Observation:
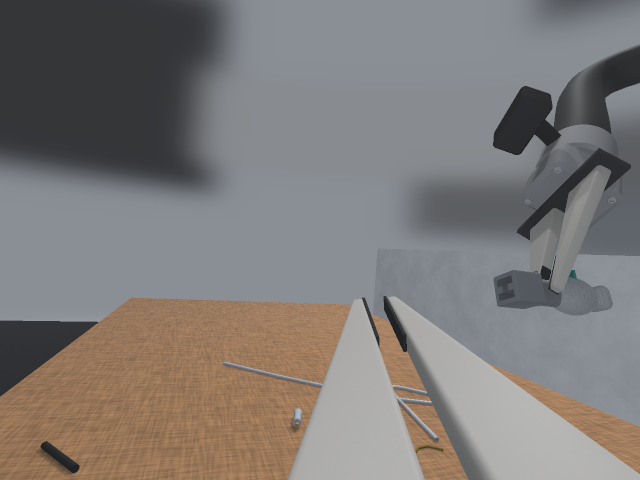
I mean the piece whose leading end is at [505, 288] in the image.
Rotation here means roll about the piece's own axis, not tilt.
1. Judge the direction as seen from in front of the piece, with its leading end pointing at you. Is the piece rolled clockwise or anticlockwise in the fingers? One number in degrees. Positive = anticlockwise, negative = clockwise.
-18
